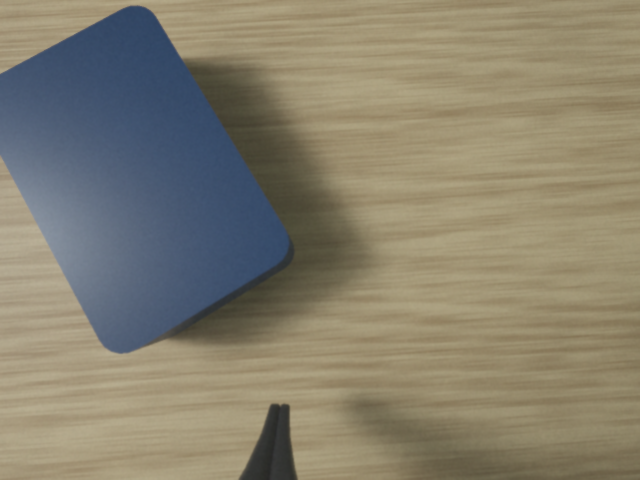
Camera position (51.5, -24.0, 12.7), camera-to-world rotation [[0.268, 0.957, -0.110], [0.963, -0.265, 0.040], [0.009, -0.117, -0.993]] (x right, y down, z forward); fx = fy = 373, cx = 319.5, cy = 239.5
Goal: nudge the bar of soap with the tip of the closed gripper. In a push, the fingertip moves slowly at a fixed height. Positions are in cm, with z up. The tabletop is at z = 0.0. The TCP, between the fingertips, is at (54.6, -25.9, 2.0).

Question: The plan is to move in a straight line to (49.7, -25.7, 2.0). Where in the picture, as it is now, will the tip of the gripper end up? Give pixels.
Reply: (244, 236)

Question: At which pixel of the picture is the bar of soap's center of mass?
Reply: (149, 182)

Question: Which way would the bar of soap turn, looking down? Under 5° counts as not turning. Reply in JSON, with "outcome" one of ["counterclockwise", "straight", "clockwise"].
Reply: {"outcome": "counterclockwise"}

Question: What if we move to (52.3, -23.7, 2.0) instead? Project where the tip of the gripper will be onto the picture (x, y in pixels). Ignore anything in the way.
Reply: (336, 307)

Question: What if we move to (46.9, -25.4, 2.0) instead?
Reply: (231, 145)
